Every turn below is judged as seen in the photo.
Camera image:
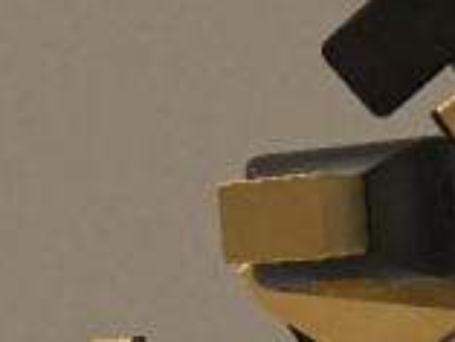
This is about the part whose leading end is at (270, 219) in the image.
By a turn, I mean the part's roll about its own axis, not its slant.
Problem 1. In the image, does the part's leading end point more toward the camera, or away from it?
toward

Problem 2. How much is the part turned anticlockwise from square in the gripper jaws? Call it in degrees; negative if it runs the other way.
-31.2

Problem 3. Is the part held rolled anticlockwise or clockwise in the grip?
clockwise
